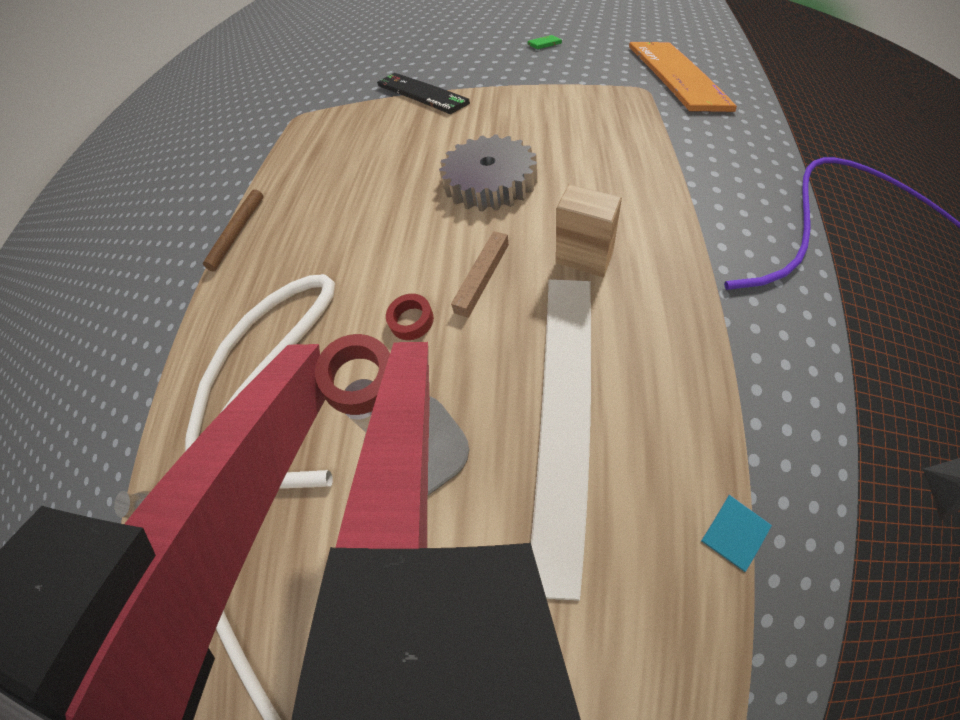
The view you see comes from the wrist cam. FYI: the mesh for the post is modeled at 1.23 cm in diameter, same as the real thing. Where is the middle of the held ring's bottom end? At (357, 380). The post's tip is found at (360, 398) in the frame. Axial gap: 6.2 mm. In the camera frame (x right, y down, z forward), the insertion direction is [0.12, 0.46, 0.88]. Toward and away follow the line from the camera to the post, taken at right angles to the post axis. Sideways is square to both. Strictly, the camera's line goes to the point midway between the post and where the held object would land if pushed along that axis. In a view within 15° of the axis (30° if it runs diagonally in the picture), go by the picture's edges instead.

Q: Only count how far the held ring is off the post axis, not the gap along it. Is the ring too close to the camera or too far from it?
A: Too far
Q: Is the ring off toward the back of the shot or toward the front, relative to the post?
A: Toward the back
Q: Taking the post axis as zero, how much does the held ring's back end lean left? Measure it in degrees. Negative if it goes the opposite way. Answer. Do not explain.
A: -10
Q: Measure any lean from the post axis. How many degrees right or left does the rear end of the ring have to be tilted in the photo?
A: 10° left.
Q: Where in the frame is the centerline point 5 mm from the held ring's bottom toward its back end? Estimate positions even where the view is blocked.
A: (354, 371)
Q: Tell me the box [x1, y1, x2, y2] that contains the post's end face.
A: [340, 378, 381, 419]
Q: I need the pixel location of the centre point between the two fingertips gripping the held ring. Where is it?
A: (359, 370)
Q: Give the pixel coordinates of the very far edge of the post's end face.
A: (348, 385)
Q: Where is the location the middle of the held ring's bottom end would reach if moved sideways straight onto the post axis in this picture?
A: (352, 390)
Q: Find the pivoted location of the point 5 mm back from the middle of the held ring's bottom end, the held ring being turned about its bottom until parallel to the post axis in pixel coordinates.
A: (351, 372)
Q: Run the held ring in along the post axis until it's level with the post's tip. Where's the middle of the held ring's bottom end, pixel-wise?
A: (365, 389)
